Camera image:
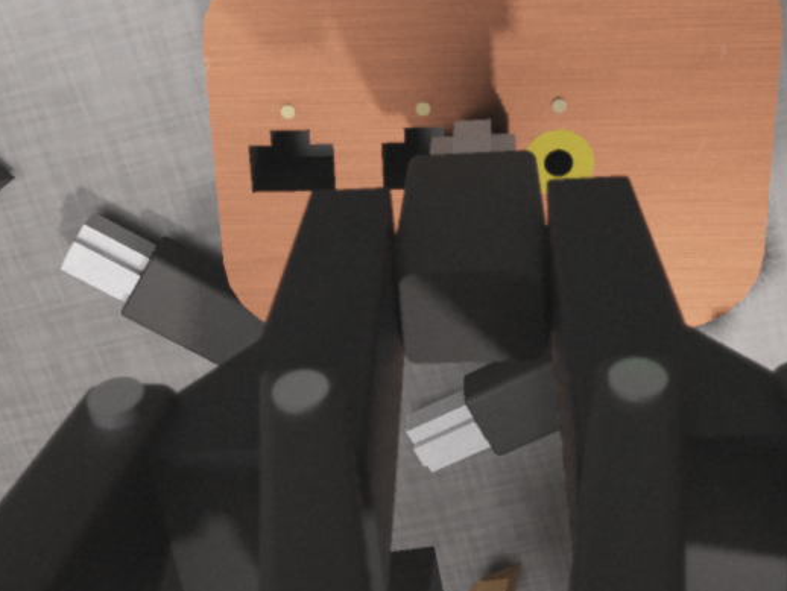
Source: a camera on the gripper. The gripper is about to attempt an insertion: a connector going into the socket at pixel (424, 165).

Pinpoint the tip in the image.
(474, 157)

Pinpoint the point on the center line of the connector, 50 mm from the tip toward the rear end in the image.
(472, 311)

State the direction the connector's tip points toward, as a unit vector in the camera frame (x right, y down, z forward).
[0.06, -0.32, 0.94]

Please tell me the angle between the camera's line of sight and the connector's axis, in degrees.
18°

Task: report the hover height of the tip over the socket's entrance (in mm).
2 mm

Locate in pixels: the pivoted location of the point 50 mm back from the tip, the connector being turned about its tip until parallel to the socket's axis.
(485, 327)

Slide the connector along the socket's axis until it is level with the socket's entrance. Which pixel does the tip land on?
(474, 151)

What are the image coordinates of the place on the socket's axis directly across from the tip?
(424, 171)

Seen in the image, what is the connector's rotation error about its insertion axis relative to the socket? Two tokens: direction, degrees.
anticlockwise 2

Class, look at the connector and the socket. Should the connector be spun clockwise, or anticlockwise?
clockwise

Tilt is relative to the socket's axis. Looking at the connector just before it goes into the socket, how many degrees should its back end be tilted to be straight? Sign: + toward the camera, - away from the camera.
-2°

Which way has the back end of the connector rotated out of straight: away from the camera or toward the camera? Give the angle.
Toward the camera, 2°

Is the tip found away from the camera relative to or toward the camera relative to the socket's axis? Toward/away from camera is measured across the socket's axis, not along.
Toward

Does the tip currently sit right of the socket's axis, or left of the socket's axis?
Right

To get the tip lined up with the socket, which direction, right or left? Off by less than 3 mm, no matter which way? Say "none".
Left

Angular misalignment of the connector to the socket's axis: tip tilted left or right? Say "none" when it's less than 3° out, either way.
none
